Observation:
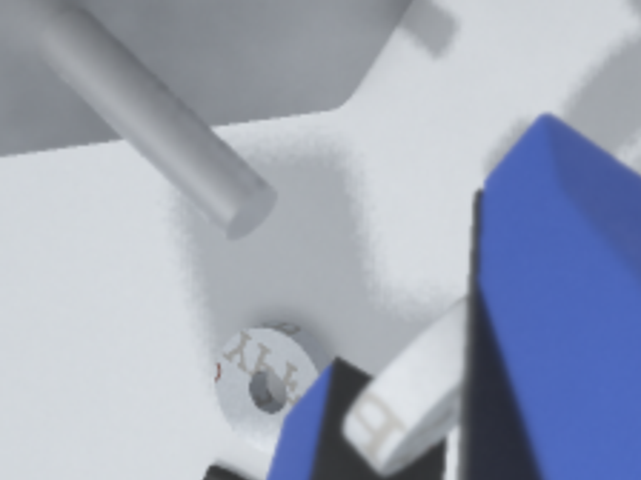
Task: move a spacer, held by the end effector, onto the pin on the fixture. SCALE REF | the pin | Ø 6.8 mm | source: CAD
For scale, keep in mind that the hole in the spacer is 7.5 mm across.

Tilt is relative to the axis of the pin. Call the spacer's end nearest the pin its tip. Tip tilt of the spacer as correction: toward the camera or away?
As correction, the tip should be tilted 2° away from the camera.
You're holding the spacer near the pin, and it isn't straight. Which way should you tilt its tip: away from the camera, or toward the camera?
away
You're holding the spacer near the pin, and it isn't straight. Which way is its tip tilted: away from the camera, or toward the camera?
toward
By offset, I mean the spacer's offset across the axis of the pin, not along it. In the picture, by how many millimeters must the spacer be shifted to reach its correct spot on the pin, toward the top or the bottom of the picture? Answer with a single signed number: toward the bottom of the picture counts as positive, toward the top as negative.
+3.1 mm
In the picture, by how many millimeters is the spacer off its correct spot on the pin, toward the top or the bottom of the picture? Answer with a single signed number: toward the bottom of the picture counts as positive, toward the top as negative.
-3.1 mm
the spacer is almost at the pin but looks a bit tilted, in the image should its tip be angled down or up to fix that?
its tip should be angled down.
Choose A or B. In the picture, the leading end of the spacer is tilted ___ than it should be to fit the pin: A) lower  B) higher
B
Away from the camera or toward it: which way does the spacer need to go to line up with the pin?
away
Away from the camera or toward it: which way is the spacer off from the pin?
toward
